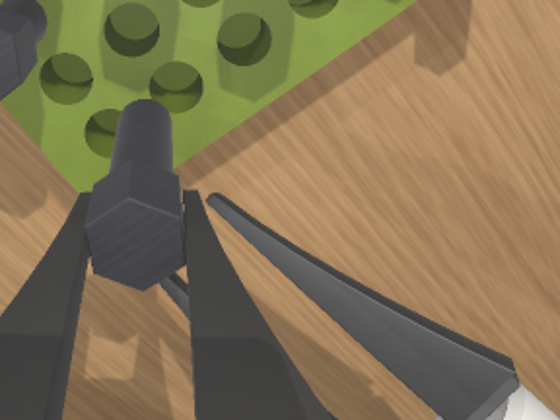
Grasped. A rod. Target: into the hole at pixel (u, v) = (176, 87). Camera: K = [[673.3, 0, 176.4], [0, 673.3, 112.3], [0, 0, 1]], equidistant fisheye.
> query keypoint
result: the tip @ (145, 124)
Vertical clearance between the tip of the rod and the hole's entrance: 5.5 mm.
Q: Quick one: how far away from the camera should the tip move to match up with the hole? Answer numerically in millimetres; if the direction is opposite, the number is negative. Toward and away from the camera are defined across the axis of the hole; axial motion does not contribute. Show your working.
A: Tip at (145, 124), hole at (176, 87)
Gap along the axis ≈ 5.5 mm
Pushed straight in, it lands at (145, 119)
Its miss has a component of 32.2 px farther from the camera
Scale that way ≈ 2.54 px/mm
Offset = 32.2 / 2.54 = 12.7 mm
Final answer: -12.7

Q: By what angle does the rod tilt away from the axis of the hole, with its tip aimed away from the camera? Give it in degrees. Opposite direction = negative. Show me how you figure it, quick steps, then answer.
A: Tip at (145, 124)
50 mm back along its center line: (140, 182)
If it were straight, that would be at (140, 182)
The difference has a component of 0.0 px closer to the camera
At about 3.02 px/mm, that's 0.0 / 3.02 = 0.0 mm
Its back end leans asin(0.0 / 50) = 0° that way
Final answer: 0

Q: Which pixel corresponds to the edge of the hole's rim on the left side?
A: (148, 87)

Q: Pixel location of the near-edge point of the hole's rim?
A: (176, 61)

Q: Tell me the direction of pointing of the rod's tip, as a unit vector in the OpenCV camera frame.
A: [-0.02, -0.33, 0.94]
